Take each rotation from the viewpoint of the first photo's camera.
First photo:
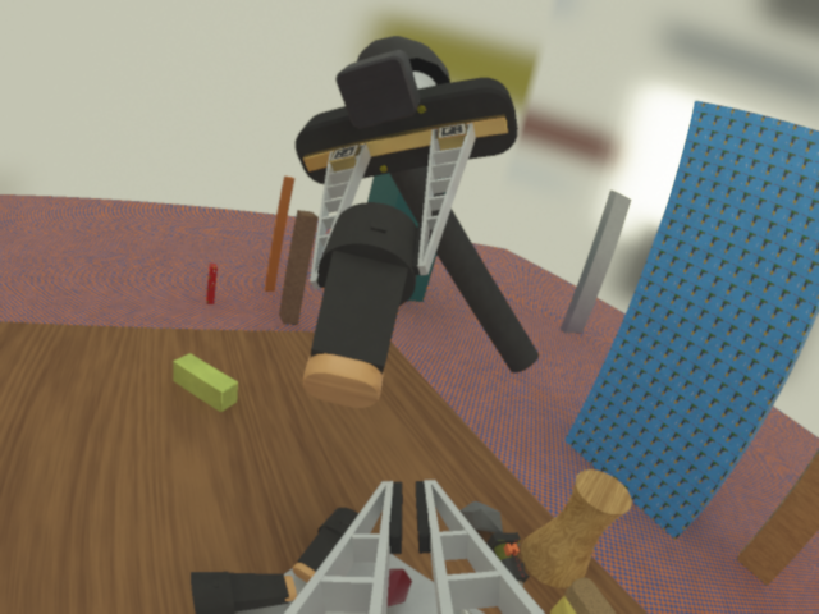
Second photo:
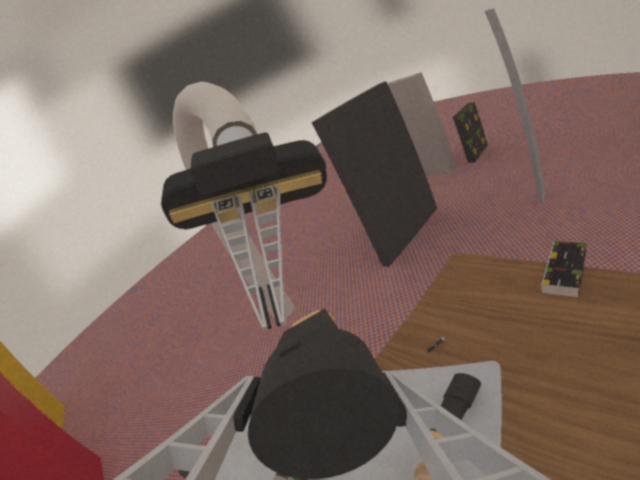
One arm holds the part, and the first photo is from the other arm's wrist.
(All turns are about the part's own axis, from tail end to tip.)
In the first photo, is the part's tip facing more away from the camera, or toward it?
toward
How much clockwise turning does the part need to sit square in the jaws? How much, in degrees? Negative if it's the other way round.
-29
